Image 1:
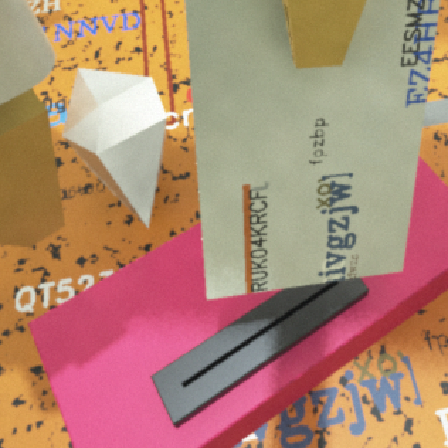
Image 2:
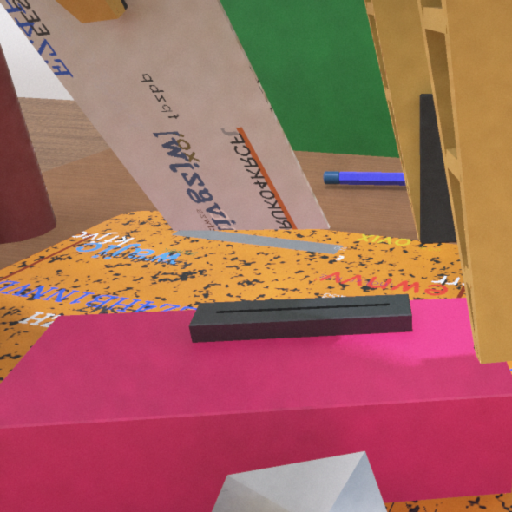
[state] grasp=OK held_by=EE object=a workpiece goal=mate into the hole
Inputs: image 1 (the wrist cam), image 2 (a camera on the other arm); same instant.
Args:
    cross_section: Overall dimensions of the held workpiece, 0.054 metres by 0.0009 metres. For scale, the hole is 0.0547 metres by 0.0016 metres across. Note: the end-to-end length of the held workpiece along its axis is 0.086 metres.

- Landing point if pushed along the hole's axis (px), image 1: [307, 312]

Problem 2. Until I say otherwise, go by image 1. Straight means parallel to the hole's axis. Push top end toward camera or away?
toward

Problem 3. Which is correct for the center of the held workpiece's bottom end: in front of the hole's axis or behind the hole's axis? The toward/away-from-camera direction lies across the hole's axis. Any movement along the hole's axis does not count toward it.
Behind

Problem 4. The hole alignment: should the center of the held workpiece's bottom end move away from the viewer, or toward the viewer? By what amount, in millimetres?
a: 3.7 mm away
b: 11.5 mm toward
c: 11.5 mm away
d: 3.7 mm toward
d

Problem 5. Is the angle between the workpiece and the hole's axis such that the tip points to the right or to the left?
Left
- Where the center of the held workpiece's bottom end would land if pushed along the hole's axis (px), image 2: [260, 306]
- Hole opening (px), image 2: [304, 308]
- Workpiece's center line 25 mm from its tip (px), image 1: [310, 210]

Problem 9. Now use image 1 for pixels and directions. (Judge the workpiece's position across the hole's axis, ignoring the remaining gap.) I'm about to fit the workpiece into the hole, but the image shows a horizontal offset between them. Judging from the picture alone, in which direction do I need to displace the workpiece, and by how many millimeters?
Left, 13.8 mm.

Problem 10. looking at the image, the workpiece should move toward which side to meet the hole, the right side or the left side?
the left side

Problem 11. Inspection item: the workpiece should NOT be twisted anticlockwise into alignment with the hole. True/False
False

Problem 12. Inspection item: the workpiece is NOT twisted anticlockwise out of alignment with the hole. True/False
True
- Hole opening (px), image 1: [263, 330]
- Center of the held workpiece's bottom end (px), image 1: [307, 284]
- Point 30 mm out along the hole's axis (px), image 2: [294, 218]
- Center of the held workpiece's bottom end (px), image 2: [249, 229]
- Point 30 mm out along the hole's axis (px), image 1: [256, 300]
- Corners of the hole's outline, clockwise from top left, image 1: [183, 381], [334, 280], [337, 284], [186, 386]

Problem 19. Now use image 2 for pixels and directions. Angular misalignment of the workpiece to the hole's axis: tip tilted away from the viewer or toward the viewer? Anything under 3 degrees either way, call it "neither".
Away

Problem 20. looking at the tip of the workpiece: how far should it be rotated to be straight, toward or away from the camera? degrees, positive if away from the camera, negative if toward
-19°
